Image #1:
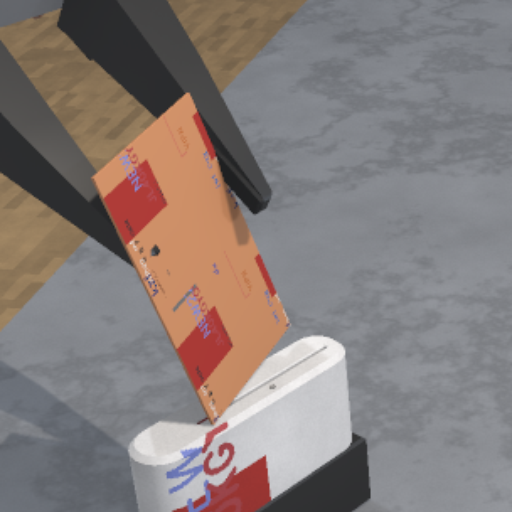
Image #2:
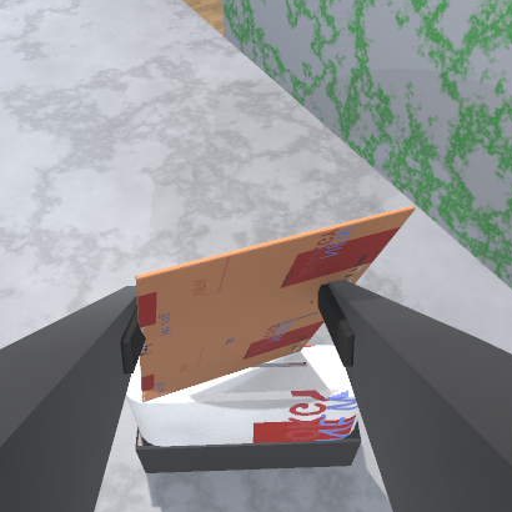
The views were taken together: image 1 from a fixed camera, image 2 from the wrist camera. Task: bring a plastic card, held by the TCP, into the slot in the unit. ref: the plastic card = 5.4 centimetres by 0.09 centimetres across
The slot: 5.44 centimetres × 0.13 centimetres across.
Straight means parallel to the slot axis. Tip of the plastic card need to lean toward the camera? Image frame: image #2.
Yes

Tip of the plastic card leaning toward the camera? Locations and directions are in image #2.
No

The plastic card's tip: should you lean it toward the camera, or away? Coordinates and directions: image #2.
toward

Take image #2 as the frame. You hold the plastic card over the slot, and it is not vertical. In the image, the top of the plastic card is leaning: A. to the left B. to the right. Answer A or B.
B

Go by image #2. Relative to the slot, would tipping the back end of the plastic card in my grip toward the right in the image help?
No

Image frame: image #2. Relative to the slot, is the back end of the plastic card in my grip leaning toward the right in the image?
Yes

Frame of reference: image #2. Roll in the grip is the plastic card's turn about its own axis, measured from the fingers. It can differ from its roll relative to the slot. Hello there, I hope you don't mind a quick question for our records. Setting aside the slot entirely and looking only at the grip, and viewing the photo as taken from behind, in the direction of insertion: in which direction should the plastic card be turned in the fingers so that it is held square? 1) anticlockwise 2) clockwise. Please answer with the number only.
2

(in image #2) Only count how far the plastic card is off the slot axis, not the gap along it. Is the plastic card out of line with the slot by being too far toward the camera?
Yes

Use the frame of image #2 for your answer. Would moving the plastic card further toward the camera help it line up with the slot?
No

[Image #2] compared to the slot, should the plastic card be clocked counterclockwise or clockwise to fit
clockwise
